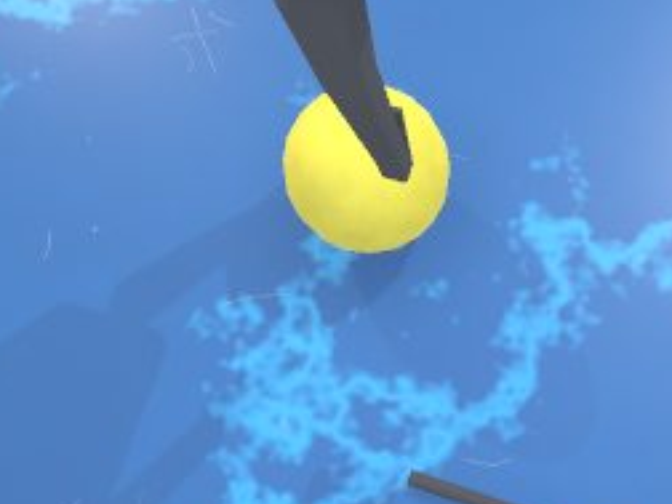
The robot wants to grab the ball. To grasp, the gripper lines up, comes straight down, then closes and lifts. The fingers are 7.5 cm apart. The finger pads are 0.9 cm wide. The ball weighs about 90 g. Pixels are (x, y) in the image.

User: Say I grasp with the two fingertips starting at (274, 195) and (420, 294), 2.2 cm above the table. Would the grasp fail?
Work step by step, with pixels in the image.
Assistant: Way in: clear.
The fingers overlap it by 3.4 cm from their tips.
They only catch its edge, so the first finger pushes it aside.
Answer: Yes.
